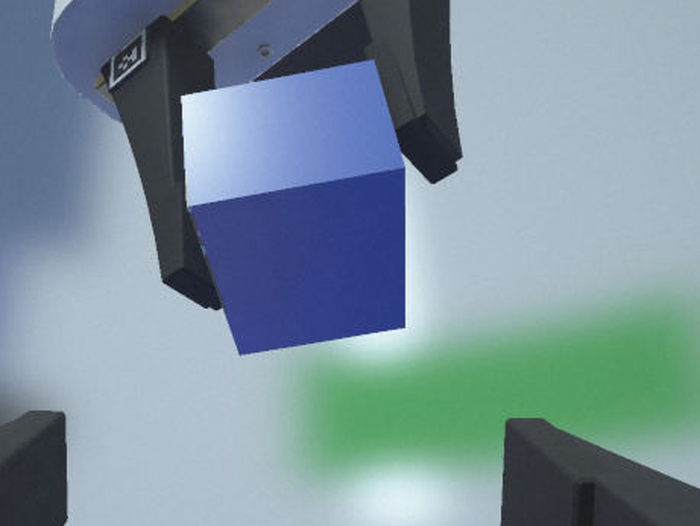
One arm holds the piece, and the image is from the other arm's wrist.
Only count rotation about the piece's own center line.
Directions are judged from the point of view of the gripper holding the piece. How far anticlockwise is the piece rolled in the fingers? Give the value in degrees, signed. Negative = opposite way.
+31

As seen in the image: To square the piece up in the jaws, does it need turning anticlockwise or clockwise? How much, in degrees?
anticlockwise, 31°

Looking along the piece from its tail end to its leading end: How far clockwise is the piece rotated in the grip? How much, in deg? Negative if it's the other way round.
-31
